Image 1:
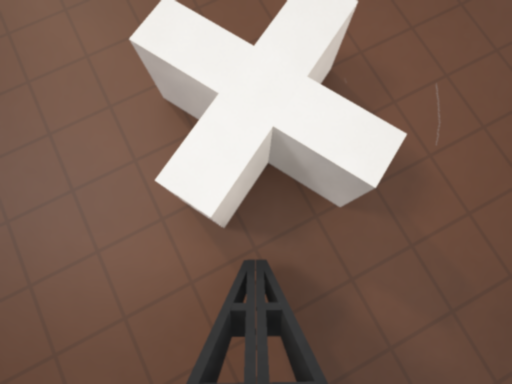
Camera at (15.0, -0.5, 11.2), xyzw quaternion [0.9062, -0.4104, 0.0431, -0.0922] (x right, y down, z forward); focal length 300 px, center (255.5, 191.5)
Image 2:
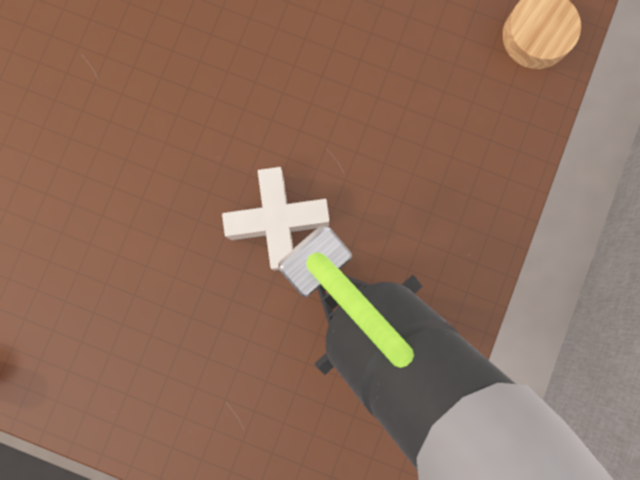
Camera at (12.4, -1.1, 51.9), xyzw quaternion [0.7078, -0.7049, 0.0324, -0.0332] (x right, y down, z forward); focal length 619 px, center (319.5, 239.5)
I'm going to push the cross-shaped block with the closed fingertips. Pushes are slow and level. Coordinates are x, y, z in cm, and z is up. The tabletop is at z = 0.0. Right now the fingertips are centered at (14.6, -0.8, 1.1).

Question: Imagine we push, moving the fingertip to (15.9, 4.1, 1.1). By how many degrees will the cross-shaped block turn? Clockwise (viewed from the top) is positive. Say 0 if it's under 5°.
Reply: 38
